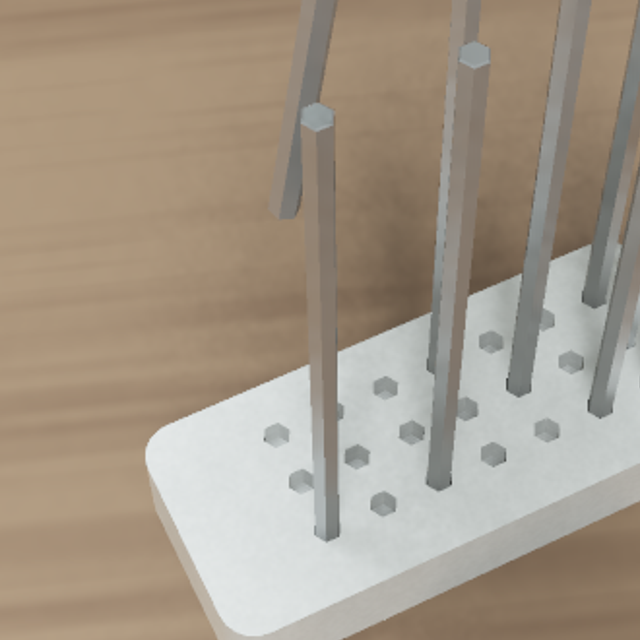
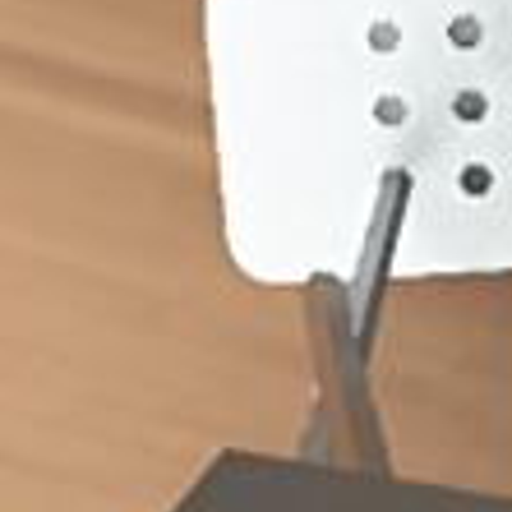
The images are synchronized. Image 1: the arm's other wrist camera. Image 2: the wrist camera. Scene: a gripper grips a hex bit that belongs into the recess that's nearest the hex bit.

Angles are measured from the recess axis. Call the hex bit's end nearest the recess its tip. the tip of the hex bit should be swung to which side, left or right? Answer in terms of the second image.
right
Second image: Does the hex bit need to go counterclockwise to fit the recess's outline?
Yes
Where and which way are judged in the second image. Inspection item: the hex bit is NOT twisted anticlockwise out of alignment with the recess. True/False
True
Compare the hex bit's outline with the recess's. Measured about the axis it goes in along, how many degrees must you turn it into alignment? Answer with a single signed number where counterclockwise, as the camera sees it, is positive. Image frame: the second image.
+15 degrees
